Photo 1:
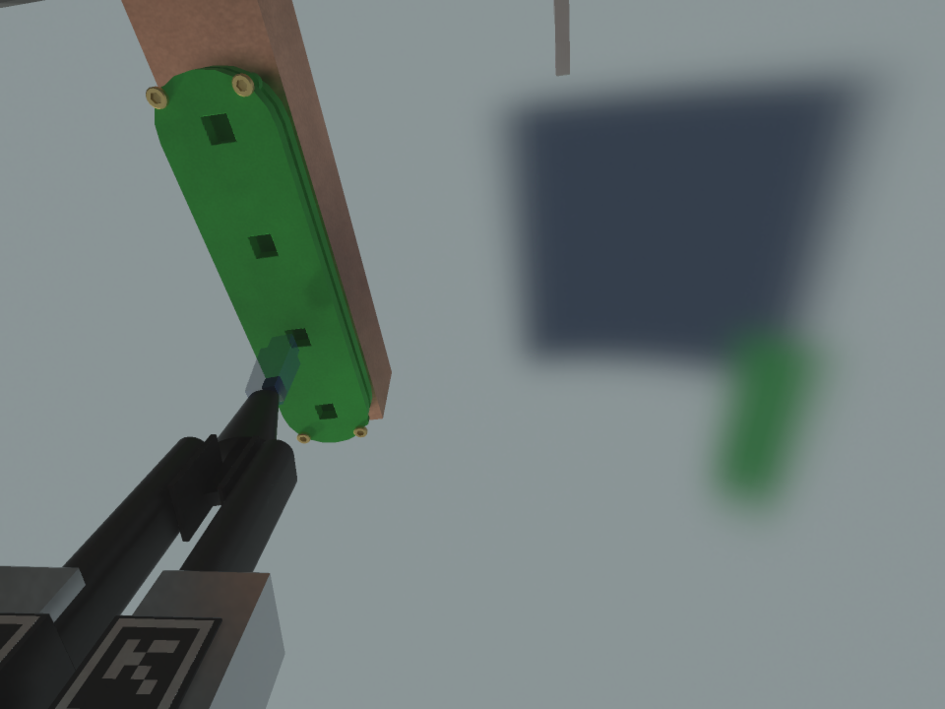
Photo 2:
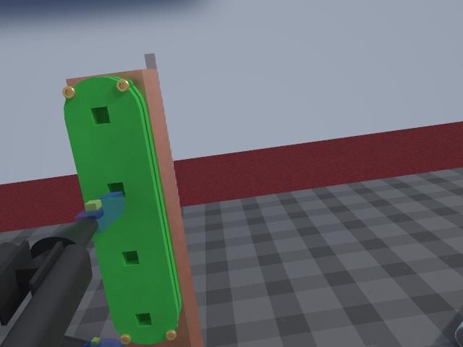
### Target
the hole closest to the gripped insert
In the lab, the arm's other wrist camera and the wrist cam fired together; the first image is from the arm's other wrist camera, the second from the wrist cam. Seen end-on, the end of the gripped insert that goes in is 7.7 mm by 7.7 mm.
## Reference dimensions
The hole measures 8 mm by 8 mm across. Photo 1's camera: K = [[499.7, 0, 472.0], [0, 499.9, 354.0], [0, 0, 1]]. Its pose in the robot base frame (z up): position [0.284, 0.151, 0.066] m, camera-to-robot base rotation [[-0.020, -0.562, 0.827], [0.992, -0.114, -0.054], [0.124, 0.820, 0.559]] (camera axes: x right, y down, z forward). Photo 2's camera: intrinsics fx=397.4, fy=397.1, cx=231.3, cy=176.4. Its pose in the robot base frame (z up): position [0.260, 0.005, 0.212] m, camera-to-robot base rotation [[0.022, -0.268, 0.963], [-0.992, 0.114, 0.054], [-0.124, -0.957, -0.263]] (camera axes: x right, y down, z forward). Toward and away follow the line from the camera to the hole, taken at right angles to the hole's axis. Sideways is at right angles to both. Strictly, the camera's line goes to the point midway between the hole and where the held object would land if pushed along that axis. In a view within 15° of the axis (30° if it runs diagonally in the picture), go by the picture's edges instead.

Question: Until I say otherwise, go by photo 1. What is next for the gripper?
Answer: Tilt the gripped insert's back end 3° left and 3° away from the camera, pivoting on its tip. Move the gripped insert 3 mm right and 1 mm away from the camera. Then slide it straight in.

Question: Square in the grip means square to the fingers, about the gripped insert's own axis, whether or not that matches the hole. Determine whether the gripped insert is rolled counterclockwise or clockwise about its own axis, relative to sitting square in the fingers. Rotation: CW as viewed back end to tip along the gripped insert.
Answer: Counterclockwise
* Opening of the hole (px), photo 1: (298, 338)
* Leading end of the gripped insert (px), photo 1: (286, 343)
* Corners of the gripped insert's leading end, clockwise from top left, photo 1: (272, 336), (292, 333), (299, 350), (279, 353)
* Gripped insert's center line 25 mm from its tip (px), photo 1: (269, 383)
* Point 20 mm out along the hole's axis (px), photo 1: (283, 368)
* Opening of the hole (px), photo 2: (116, 190)
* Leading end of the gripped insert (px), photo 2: (116, 199)
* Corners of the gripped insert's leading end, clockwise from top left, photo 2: (107, 192), (122, 190), (126, 205), (111, 207)
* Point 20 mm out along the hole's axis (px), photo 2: (102, 204)
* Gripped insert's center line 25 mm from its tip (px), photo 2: (95, 218)
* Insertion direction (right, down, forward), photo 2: [0.02, -0.27, 0.96]
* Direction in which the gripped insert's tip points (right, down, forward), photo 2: [0.10, -0.27, 0.96]
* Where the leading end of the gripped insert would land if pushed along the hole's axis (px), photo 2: (121, 194)
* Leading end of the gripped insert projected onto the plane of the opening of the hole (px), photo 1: (291, 333)
